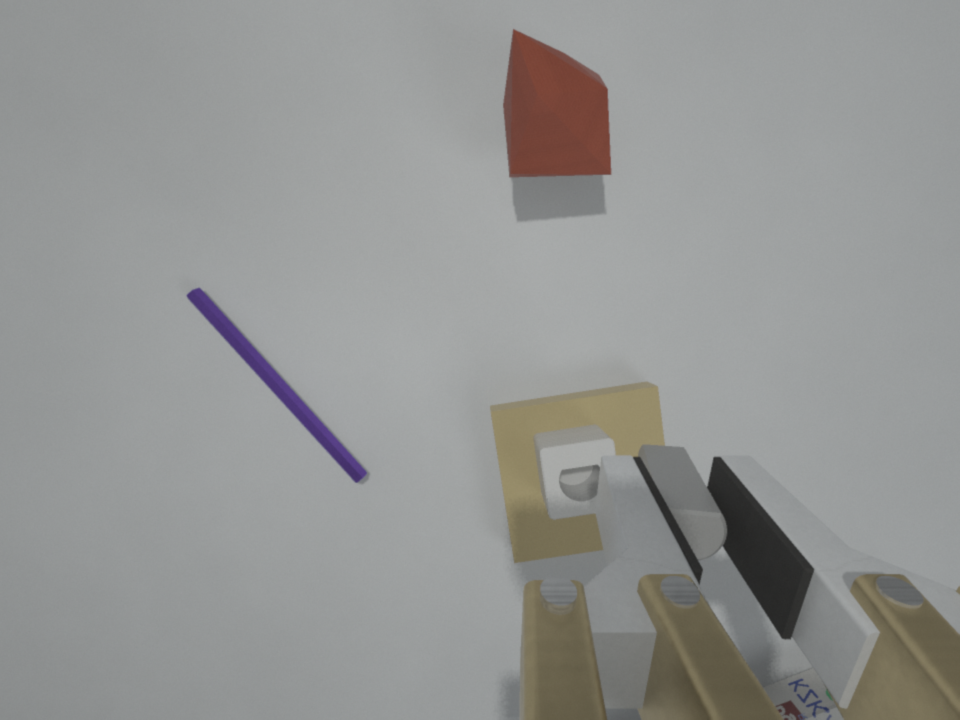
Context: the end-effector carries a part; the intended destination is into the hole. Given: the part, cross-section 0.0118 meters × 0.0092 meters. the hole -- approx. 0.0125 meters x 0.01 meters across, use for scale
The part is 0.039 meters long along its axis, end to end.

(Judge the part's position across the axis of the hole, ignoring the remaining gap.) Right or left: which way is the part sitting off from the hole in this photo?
right
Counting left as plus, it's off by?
-17.4 mm
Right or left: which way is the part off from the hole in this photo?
It's off to the right.
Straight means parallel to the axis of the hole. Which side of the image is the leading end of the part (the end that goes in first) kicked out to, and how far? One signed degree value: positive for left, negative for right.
-14°
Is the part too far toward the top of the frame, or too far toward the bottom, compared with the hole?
Too far toward the top
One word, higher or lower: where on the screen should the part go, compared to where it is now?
lower
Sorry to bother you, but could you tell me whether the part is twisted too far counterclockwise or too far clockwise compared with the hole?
Clockwise
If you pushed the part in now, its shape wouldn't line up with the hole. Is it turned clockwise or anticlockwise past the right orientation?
It's turned clockwise past it.
